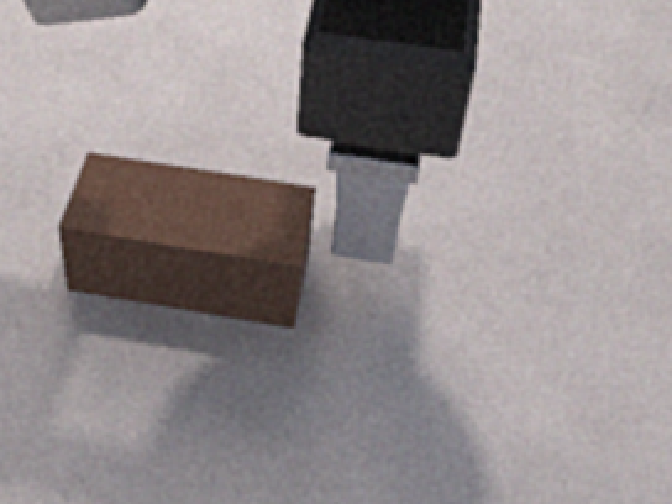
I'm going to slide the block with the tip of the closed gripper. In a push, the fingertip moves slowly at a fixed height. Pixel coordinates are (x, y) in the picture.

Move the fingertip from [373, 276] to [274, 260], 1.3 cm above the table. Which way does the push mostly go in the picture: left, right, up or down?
left

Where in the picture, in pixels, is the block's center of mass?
[190, 239]

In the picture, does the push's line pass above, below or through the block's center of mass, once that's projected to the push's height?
Through it

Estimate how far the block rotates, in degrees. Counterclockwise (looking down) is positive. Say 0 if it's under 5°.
0
